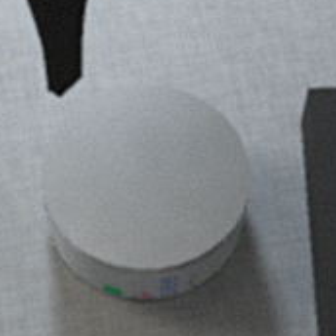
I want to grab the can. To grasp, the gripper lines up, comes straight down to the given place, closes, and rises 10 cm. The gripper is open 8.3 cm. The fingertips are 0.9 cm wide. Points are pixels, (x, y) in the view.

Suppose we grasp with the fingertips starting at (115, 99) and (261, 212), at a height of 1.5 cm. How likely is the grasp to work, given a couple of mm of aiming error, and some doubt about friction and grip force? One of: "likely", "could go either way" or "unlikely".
could go either way
